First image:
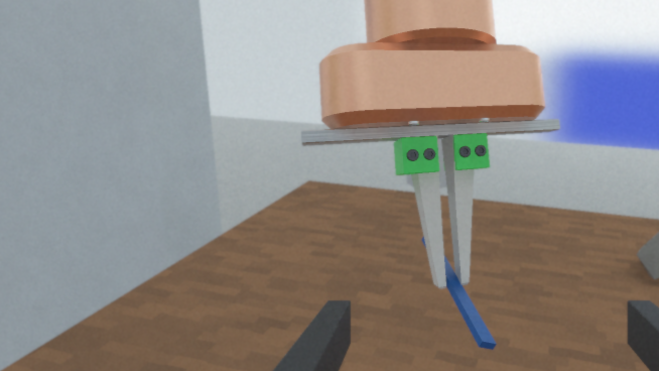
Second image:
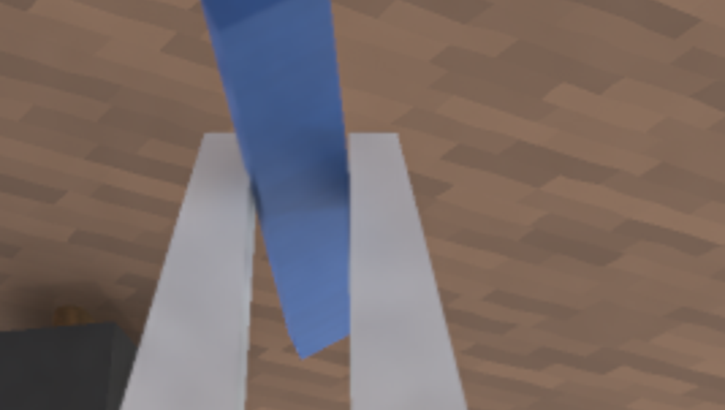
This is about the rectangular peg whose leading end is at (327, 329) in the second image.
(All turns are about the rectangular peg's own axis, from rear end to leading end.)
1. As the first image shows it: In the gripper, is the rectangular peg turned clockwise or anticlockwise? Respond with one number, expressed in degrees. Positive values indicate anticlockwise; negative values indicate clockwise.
-27
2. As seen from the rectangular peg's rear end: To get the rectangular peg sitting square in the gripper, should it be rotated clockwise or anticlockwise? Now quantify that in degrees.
clockwise, 27°
